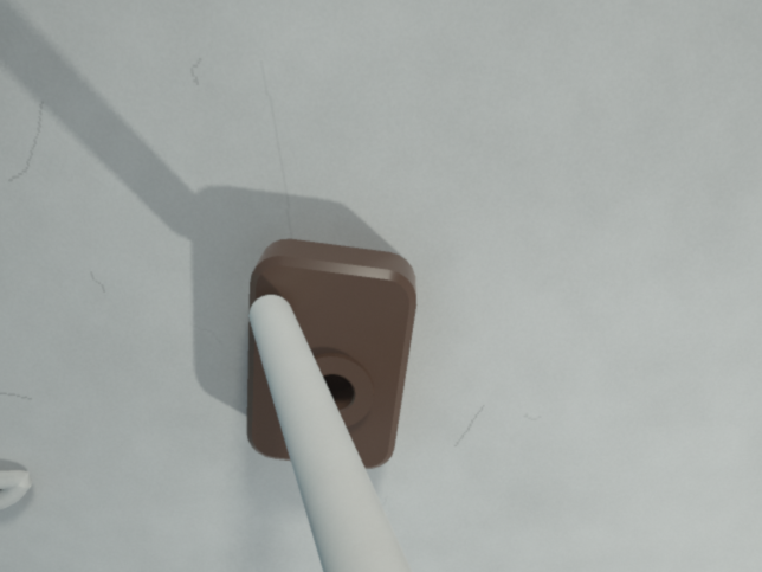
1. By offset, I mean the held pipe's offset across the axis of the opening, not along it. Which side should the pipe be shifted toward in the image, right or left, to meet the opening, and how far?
Right, 20.2 mm
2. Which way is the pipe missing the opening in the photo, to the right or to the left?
It's missing it to the left.
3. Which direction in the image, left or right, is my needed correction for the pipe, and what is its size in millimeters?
Right, 20.2 mm
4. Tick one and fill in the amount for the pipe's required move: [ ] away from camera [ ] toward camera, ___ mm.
Away from camera, 17.2 mm
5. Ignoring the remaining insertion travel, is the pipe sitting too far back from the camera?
No.
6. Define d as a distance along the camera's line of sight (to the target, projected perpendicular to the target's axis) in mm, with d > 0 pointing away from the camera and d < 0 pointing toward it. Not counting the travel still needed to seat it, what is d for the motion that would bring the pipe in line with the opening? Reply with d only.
17.2
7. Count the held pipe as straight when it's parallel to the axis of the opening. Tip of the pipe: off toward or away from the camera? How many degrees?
Away, 8°
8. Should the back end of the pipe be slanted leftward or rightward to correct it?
It should be slanted leftward.
